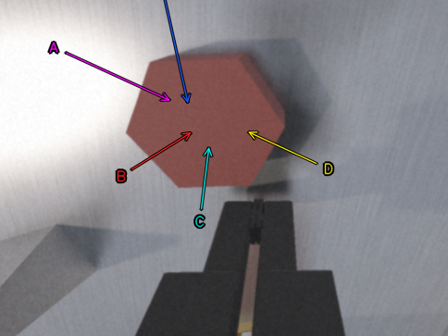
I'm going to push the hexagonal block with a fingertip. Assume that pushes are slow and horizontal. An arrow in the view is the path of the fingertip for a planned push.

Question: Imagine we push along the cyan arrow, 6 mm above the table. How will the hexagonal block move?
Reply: It slides along with almost no turn.
